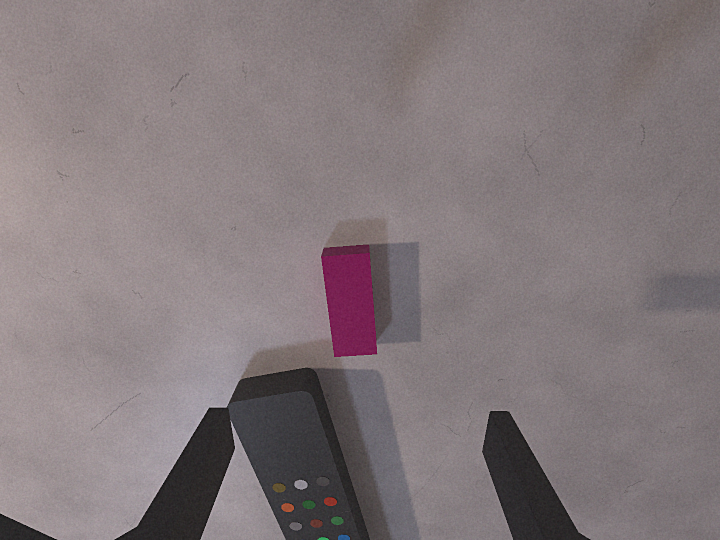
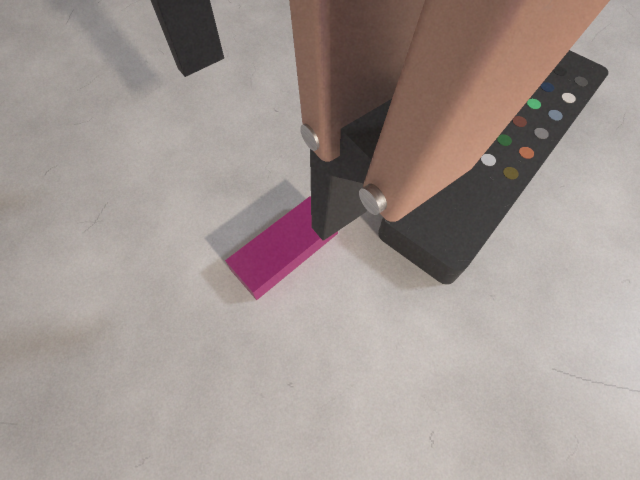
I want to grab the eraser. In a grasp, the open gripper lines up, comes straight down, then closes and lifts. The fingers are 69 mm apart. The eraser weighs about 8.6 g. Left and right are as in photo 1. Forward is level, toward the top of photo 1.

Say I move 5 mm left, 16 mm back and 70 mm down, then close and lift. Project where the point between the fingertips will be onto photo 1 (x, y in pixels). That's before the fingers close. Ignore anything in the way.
(350, 337)

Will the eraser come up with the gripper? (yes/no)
yes
